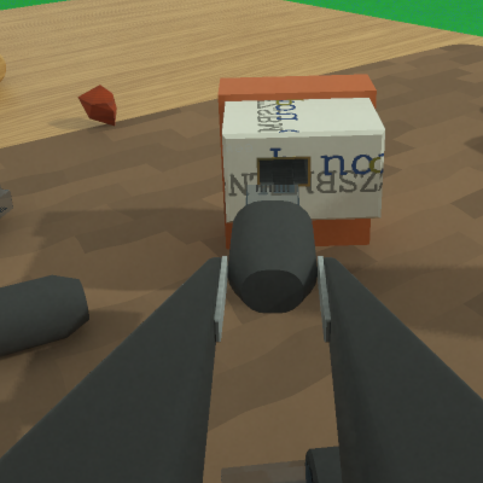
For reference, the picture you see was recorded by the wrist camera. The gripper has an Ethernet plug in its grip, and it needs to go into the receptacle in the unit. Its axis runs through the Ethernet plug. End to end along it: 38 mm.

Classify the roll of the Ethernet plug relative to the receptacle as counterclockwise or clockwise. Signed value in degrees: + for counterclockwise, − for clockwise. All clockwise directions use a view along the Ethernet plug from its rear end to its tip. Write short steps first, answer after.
Across its tip, its midline runs from (247,196) to (297,196)
Matched to the receptacle, that would run from (247,197) to (297,196)
So it's rolled about 1° clockwise
Answer: -1

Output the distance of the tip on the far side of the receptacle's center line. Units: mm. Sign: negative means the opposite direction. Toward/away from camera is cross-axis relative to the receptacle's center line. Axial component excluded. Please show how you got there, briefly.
Tip at (272,196), receptacle at (283,172)
Gap along the axis ≈ 11.4 mm
Pushed straight in, it lands at (271,176)
Its miss has a component of 2.9 px farther from the camera
Scale that way ≈ 3.72 px/mm
Offset = 2.9 / 3.72 = 0.8 mm
Answer: 0.8

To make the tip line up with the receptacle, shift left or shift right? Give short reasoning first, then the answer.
Tip at (272,196), receptacle at (283,172)
Gap along the axis ≈ 11.4 mm
Pushed straight in, it lands at (271,176)
Its miss has a component of 12.9 px left
Scale that way ≈ 4.09 px/mm
Offset = 12.9 / 4.09 = 3.2 mm
Answer: Right

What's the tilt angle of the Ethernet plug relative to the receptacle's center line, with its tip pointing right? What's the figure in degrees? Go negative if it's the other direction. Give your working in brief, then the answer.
Tip at (272,196)
30 mm back along its center line: (272,267)
If it were straight, that would be at (277,267)
The difference has a component of 4.7 px left
At about 5.29 px/mm, that's 4.7 / 5.29 = 0.9 mm
Its rear end leans asin(0.9 / 30) = 2° that way, so its tip points right
Answer: 2

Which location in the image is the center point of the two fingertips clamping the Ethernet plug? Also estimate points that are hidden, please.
(272,265)

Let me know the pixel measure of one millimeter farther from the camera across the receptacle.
3.7

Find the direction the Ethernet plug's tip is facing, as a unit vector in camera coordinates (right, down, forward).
[0.00, -0.41, 0.91]

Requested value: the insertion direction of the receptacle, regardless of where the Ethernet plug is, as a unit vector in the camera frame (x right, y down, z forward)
[-0.03, -0.41, 0.91]
